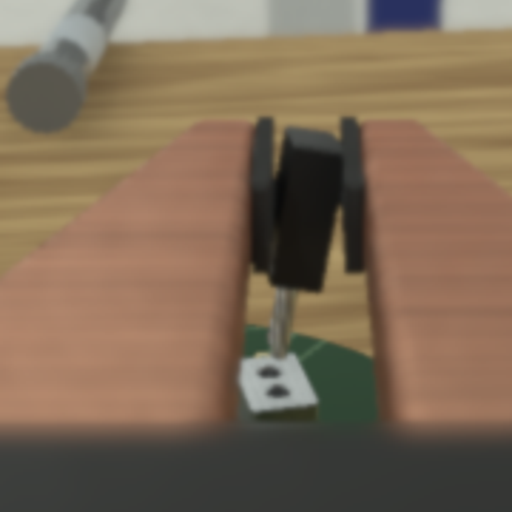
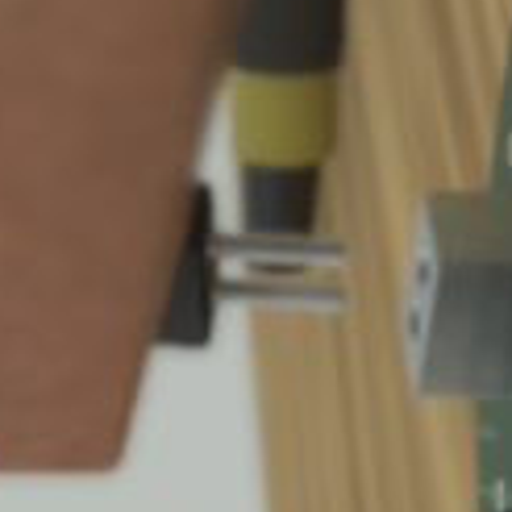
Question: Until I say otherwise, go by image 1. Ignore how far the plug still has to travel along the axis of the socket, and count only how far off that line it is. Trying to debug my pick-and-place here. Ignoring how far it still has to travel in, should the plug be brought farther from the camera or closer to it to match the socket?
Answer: Farther

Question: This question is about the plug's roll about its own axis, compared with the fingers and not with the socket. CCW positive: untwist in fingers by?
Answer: -7°

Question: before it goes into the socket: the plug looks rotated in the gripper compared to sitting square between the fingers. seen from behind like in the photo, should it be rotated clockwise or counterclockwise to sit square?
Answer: clockwise

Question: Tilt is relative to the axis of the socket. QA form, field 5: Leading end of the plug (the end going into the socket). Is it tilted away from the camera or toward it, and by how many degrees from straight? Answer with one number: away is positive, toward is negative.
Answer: -8°

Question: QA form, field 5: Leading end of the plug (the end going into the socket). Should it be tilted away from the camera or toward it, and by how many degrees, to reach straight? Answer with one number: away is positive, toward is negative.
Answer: 8°

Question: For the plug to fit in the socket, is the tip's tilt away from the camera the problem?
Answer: No

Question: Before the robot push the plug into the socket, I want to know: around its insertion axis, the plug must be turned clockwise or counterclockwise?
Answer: Counterclockwise

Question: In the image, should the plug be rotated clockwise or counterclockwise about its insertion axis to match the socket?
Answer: counterclockwise

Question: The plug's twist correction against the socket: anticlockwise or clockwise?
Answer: The twist correction is anticlockwise.

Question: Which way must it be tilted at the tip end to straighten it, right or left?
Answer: right
